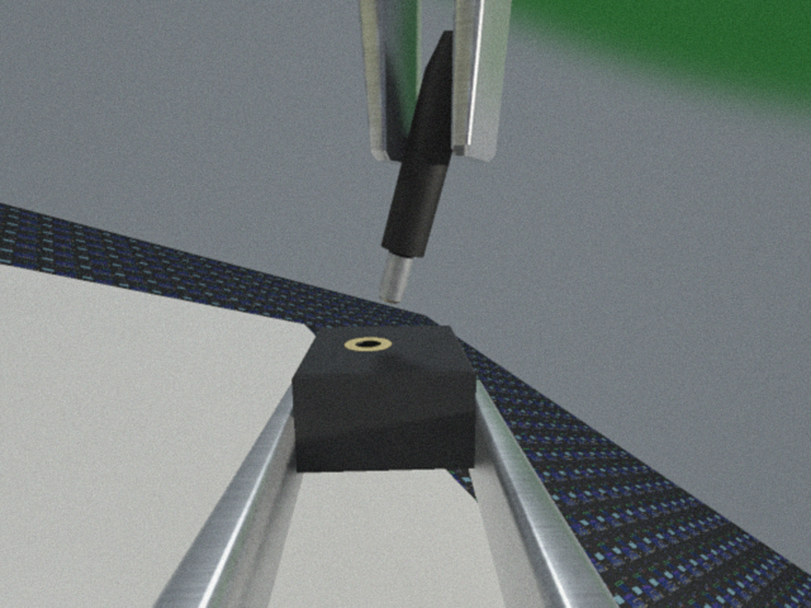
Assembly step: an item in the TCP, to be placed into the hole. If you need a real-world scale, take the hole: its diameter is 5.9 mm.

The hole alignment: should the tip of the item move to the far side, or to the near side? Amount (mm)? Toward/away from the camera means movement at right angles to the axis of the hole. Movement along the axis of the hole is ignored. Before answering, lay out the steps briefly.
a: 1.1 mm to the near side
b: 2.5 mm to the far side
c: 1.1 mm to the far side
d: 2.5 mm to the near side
Tip at (389, 300), hole at (368, 344)
Gap along the axis ≈ 10.2 mm
Pushed straight in, it lands at (390, 346)
Its miss has a component of 3.3 px to the near side
Scale that way ≈ 1.3 px/mm
Offset = 3.3 / 1.3 = 2.5 mm
Final answer: b

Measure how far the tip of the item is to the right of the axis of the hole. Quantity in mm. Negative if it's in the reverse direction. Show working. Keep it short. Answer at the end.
Tip at (389, 300), hole at (368, 344)
Gap along the axis ≈ 10.2 mm
Pushed straight in, it lands at (390, 346)
Its miss has a component of 21.8 px right
Scale that way ≈ 4.56 px/mm
Offset = 21.8 / 4.56 = 4.8 mm
Final answer: 4.8

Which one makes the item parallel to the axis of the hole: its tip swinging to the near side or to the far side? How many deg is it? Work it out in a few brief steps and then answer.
If it were straight, the item would be seen about 79° from end-on
It's seen about 75° from end-on
Its tail end leans 79 - 75 = 4° to the near side, so its tip points to the far side
Final answer: 4° to the near side
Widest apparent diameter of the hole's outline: 26 px
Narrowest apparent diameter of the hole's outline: 7 px
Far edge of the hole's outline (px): (368, 340)
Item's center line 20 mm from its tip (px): (413, 208)
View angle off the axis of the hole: 74°
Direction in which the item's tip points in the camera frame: [-0.25, 0.94, 0.24]
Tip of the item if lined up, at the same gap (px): (367, 298)
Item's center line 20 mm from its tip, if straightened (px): (387, 204)
